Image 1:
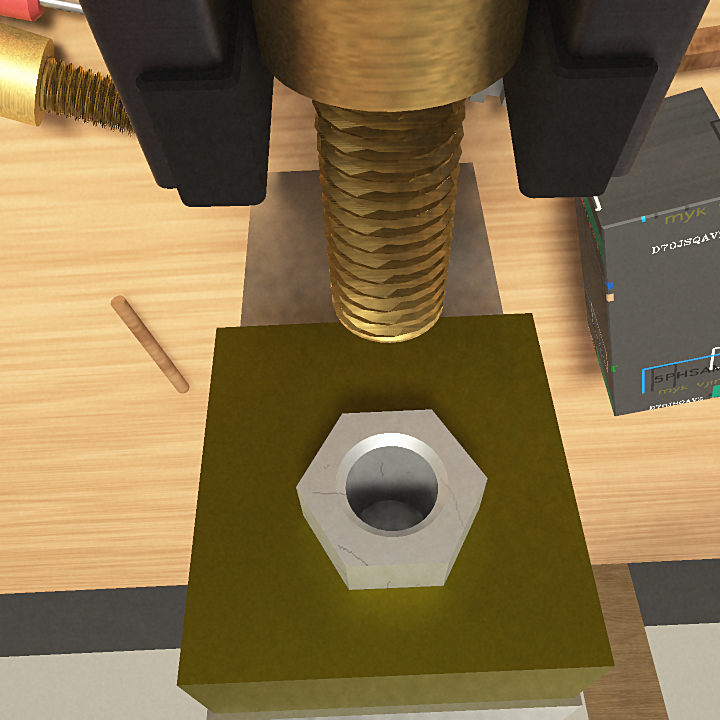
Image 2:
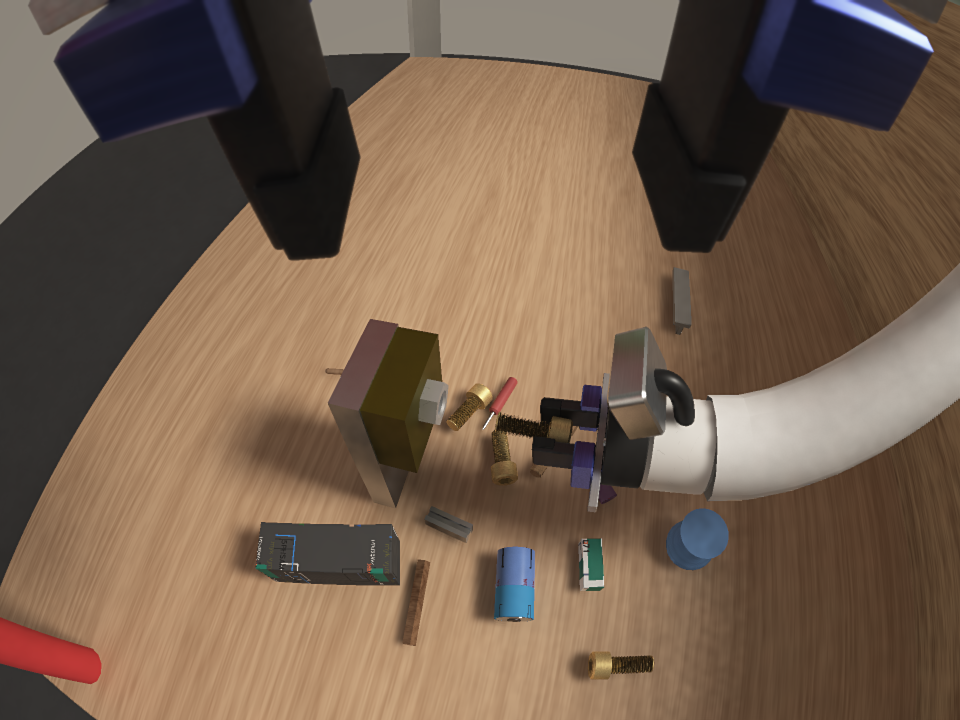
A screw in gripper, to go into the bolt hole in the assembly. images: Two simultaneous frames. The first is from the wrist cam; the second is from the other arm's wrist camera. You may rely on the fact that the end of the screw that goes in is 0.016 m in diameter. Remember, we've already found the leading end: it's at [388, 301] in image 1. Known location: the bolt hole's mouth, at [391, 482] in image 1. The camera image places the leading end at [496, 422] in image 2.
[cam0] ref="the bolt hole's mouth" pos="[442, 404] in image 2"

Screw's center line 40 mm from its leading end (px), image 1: [389, 17]
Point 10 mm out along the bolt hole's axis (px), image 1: [392, 457]
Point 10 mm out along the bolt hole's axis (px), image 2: [455, 407]
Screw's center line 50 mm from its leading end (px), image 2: [564, 436]
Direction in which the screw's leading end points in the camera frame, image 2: [-0.97, -0.20, 0.13]
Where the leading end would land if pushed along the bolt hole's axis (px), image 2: [442, 410]
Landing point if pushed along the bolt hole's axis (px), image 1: [387, 439]
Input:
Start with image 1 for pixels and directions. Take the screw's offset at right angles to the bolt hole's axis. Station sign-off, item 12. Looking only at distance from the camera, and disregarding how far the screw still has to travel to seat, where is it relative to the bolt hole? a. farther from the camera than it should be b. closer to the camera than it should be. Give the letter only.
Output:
a
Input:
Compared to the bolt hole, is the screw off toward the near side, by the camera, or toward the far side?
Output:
Toward the far side, 9 mm.
